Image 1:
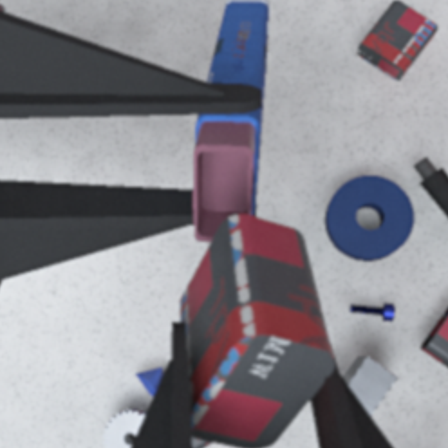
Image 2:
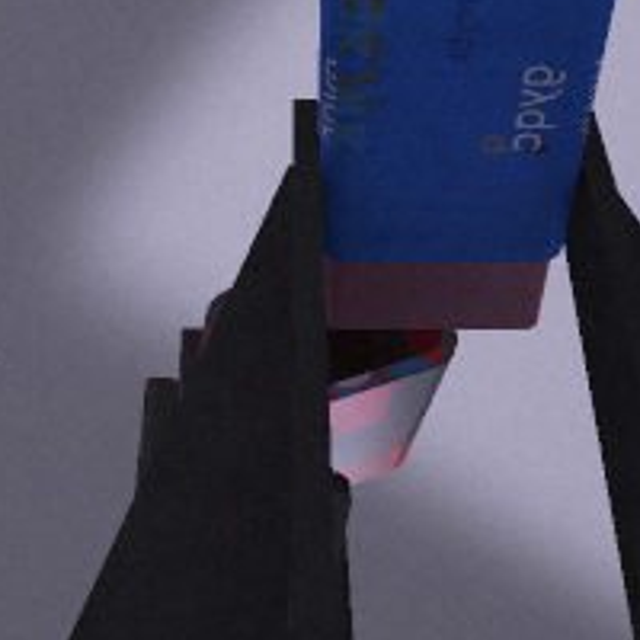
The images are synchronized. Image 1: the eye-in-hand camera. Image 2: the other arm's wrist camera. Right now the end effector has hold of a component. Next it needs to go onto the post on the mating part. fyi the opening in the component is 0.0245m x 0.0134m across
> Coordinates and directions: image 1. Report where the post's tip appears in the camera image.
[222, 196]
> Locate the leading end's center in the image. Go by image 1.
[239, 273]
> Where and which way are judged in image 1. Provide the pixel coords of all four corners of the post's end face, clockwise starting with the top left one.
[193, 144], [253, 146], [249, 244], [193, 241]
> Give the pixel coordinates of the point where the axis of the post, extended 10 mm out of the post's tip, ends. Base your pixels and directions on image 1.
[218, 222]
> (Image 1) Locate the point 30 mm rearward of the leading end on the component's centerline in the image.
[256, 396]
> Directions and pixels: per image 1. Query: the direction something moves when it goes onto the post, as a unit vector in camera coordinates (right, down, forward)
[0.15, -0.55, 0.82]
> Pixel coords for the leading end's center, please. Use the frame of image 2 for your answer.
[332, 326]
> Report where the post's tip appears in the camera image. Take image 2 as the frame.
[427, 286]
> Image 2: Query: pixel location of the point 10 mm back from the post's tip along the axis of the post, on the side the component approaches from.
[420, 342]
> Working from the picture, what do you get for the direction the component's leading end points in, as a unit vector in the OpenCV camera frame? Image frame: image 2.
[0.12, -0.65, -0.75]
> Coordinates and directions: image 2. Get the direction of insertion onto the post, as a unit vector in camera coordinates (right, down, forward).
[0.00, -0.76, -0.65]
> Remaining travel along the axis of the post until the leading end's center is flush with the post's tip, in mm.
13 mm
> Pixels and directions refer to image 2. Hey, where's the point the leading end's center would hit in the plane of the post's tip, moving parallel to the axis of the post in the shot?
[335, 253]
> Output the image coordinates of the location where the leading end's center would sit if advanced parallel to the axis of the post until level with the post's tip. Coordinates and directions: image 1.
[243, 237]
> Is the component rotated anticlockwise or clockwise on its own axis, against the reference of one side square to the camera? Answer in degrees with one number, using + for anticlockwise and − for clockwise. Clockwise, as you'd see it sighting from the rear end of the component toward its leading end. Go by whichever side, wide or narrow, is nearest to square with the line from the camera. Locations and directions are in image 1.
-30
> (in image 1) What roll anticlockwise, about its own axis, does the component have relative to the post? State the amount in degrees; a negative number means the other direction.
-22
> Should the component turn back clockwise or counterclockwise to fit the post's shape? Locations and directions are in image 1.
counterclockwise
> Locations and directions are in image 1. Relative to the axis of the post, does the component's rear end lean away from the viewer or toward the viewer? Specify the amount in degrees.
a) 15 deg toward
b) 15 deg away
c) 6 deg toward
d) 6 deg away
d
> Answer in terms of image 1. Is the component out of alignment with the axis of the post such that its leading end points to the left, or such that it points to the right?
left
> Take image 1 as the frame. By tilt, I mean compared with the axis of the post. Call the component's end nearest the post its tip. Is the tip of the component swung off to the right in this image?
No.
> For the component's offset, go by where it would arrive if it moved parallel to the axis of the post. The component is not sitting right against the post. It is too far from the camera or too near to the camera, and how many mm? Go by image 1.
Too far from the camera, by 9 mm.
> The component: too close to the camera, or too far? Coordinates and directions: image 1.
Too far
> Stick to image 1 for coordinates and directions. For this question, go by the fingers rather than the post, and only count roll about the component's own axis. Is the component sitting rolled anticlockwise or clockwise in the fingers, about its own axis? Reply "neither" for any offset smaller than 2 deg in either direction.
clockwise
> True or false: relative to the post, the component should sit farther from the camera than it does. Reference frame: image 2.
False
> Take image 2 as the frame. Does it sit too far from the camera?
Yes.
